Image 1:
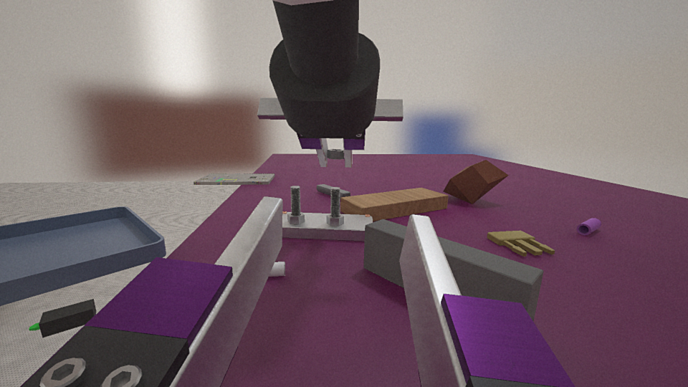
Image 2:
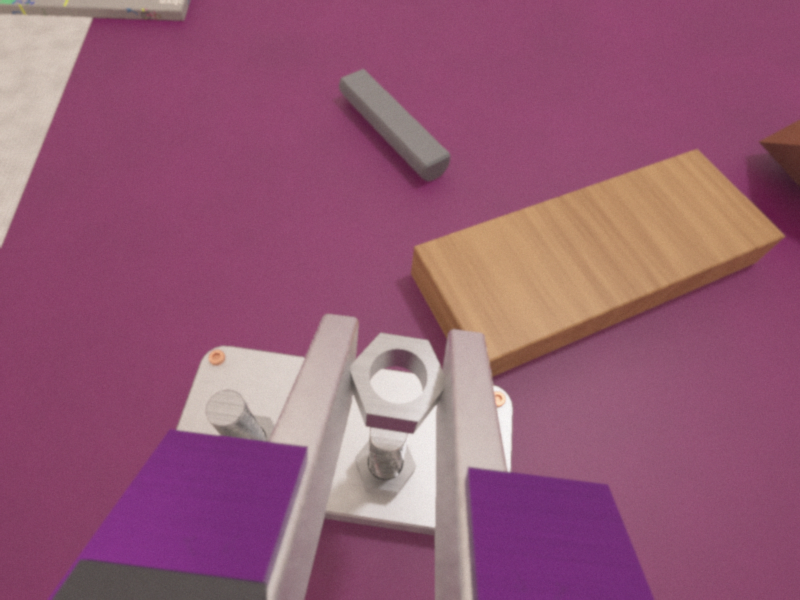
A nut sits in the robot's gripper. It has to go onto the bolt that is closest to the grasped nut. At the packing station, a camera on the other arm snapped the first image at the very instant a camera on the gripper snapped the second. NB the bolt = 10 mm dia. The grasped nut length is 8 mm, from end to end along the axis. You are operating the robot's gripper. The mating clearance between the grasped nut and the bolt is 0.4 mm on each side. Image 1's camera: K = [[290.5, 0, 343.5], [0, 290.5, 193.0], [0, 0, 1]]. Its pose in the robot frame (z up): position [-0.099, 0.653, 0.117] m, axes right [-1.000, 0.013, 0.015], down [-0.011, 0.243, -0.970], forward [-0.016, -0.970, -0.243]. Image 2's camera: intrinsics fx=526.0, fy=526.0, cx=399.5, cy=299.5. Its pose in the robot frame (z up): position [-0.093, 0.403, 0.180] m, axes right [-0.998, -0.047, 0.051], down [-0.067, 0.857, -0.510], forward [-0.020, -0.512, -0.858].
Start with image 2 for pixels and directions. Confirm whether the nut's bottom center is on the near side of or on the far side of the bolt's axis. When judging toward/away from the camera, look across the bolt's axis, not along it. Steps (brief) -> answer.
Image 2: bottom at (395, 391), bolt at (388, 432)
Image 1: bottom at (335, 158), bolt at (335, 188)
Let g be the gap along the axis, d the offset away from image 2's camera, and s the offset to the right in image 2
s ≈ 0.4 mm
In image 2 it looks 7.8 mm out along the axis: 0.29 g + 0.96 d = 7.8
In image 1 it looks 29.4 mm out along the axis: 0.97 g + 0.22 d - 0.02 s = 29.4
Solving: g = 30.6 mm, d = -1.1 mm
Answer: Near side
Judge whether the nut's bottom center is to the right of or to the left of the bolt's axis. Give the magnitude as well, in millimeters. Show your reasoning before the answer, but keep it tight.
Bottom at (395, 391), bolt at (388, 432)
Gap along the axis ≈ 30.4 mm
Pushed straight on, it lands at (389, 435)
Its miss has a component of 1.4 px right
Scale that way ≈ 4.03 px/mm
Offset = 1.4 / 4.03 = 0.3 mm
Answer: Right, 0.3 mm
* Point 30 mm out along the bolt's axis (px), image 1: (335, 158)
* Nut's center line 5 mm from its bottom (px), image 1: (336, 153)
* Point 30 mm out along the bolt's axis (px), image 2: (393, 387)
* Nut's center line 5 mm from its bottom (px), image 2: (397, 382)
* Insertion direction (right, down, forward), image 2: [-0.05, 0.51, 0.86]
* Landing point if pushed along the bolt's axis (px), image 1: (335, 188)
